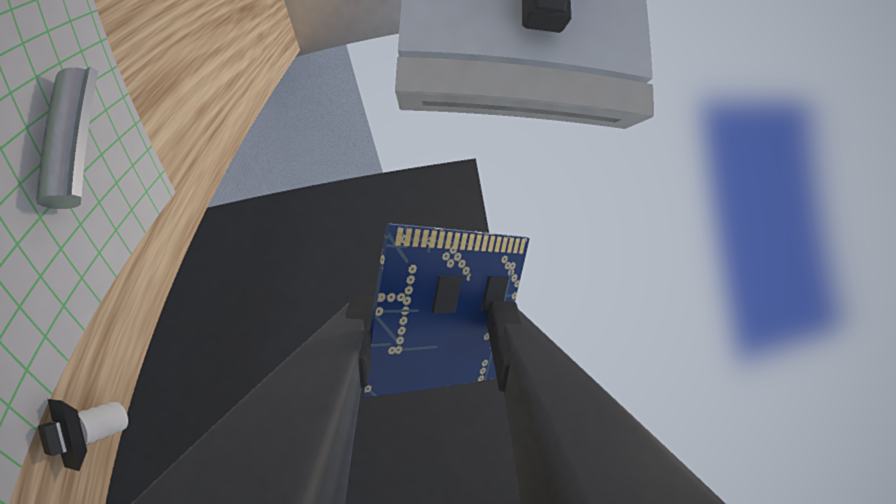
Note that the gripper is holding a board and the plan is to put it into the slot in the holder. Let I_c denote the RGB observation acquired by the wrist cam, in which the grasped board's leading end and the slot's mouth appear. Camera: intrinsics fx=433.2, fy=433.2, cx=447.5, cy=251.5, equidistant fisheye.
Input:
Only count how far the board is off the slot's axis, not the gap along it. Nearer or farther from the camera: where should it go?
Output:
nearer

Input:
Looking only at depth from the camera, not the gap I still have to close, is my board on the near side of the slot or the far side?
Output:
It's on the far side.

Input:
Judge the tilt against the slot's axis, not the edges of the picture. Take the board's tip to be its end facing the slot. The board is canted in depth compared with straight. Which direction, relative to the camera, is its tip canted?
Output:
Toward the camera

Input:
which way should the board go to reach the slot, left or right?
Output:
right

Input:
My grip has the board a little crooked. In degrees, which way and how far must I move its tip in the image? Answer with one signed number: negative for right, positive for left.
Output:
9°

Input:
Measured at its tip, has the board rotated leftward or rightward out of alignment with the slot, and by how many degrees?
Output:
Rightward, 9°
